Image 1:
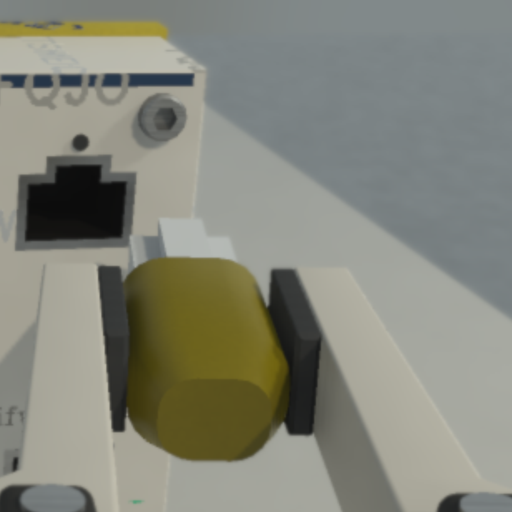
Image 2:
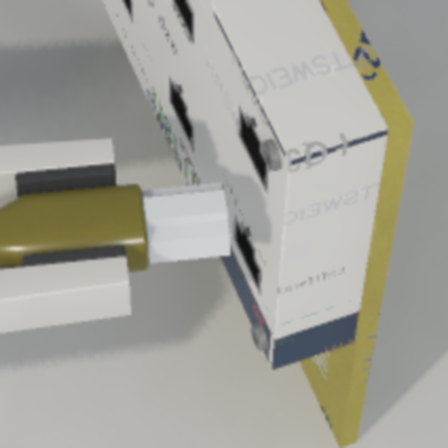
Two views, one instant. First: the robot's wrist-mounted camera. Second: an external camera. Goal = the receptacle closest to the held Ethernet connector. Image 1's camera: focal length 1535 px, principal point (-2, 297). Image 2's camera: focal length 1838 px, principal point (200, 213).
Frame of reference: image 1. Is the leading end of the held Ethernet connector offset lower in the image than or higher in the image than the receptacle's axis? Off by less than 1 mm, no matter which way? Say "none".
Lower
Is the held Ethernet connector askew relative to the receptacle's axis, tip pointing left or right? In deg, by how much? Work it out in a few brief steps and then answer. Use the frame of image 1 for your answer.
Tip at (177, 261)
30 mm back along its center line: (201, 366)
If it were straight, that would be at (273, 365)
The difference has a component of 69.3 px left
At about 9.5 px/mm, that's 69.3 / 9.5 = 7.3 mm
Its rear end leans asin(7.3 / 30) = 14° that way, so its tip points right
Final answer: Right, 14 degrees
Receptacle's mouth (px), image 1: (75, 211)
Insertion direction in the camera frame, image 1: [-0.22, -0.37, 0.90]
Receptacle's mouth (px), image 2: (253, 149)
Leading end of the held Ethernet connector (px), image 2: (226, 218)
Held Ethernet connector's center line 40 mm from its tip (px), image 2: (6, 240)
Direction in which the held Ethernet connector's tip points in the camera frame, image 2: [0.99, -0.10, 0.07]
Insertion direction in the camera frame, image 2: [0.93, -0.30, 0.20]
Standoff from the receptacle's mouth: 9.2 mm
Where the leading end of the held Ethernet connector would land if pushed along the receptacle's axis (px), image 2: (273, 203)
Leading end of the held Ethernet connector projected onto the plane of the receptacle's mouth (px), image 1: (153, 235)
